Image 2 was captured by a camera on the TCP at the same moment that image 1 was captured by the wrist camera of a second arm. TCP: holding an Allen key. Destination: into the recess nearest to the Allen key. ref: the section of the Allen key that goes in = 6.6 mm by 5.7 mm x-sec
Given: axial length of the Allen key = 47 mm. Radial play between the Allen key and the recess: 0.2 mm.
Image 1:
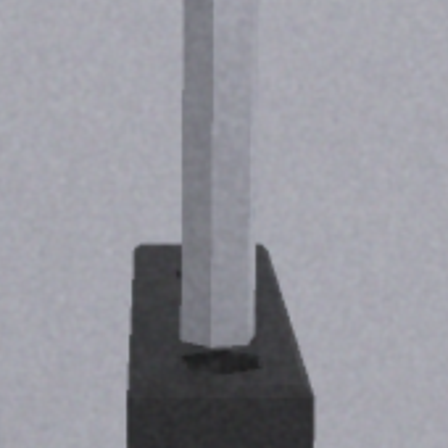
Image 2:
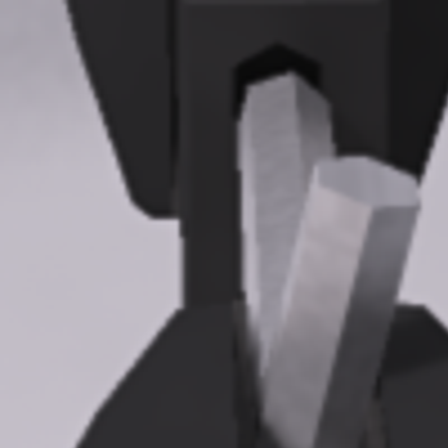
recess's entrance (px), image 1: (221, 361)
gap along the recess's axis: 0.1 cm
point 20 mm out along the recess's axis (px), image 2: (287, 213)
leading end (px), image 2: (283, 112)

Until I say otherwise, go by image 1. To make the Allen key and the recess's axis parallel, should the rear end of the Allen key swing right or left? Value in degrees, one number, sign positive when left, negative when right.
+0.1

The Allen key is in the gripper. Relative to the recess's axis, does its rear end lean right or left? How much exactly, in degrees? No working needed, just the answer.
right, 0.1 degrees
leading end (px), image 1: (217, 341)
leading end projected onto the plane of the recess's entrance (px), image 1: (217, 358)
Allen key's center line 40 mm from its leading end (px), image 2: (304, 393)
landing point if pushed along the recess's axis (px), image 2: (282, 104)

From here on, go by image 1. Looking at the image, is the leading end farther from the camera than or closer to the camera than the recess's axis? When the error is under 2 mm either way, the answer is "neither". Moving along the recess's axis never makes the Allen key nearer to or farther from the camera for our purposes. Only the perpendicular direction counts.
neither

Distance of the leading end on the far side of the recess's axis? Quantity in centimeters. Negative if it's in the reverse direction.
+0.1
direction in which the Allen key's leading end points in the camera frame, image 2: [-0.02, -0.28, 0.96]
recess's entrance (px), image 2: (278, 91)
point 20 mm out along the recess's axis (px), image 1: (223, 126)

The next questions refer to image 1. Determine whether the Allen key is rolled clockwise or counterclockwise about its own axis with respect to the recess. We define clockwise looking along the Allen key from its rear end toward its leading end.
clockwise

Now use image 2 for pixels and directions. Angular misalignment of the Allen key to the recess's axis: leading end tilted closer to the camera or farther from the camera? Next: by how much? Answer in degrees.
closer, 0.2 degrees

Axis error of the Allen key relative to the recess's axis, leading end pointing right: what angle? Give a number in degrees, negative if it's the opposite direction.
+0.2
